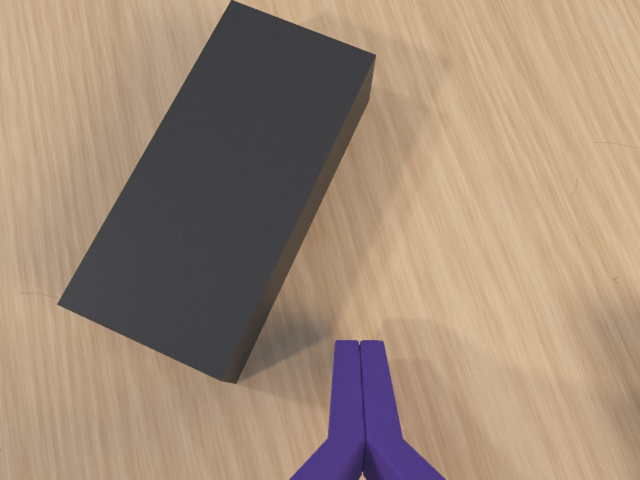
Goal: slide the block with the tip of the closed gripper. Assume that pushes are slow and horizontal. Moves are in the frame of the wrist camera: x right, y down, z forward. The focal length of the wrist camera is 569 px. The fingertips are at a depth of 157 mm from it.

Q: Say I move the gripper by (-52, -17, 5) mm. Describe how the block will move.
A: It slides, and turns clockwise by about 30° (seen from above).
